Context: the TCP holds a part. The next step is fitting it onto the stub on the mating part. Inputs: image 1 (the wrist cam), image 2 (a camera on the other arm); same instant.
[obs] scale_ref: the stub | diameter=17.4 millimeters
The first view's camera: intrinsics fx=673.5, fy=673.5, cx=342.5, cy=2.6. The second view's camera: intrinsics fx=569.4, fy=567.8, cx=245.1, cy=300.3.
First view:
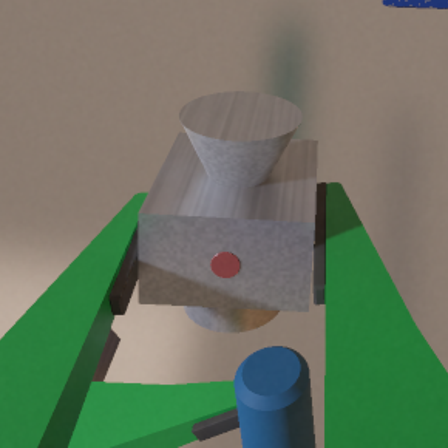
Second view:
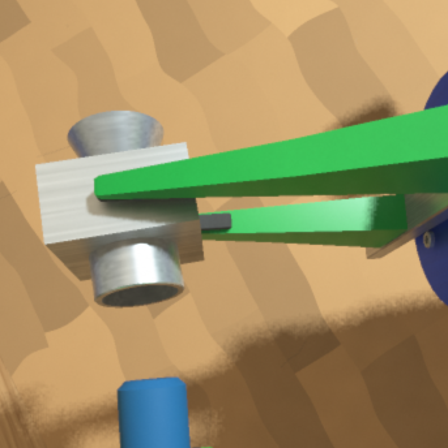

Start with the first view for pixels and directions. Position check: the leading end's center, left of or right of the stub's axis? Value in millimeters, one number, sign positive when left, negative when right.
6.3
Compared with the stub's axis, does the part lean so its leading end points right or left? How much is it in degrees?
Left, 8°
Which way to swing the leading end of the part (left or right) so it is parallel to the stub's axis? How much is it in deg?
Right, 8°
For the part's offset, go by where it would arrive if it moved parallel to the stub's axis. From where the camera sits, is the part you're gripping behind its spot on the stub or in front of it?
Behind
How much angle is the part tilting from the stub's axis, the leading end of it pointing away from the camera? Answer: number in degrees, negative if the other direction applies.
-4
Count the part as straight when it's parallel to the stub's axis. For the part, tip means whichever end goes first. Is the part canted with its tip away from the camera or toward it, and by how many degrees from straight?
Tip toward the camera, 4°
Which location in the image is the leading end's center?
(234, 298)
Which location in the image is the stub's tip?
(271, 370)
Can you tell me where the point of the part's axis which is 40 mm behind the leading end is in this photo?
(240, 130)
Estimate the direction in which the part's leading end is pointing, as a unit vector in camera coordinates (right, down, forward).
[-0.07, 0.97, 0.24]
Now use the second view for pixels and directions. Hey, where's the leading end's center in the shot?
(140, 296)
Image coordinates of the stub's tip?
(151, 379)
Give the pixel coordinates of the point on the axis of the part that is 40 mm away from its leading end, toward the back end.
(118, 149)
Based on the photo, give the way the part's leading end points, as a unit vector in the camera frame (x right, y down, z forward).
[0.18, 0.96, -0.21]
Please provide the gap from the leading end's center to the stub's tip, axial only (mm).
20.8 mm
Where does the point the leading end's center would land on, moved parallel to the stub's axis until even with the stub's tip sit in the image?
(145, 380)
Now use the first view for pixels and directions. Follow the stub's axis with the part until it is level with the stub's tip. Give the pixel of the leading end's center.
(243, 369)
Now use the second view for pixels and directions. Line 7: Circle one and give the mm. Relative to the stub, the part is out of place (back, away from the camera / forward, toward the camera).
Forward, toward the camera, 6.4 mm
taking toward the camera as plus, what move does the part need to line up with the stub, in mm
-6.4 mm
